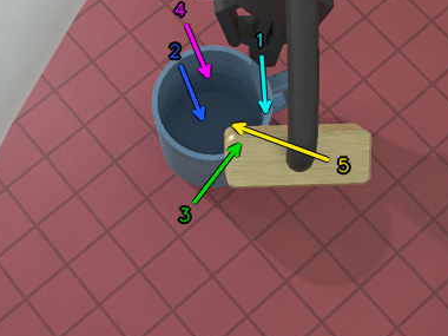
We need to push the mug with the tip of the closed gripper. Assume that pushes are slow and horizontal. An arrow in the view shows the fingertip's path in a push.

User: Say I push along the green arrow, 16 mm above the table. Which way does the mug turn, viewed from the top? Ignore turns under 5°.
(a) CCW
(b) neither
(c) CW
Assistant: a
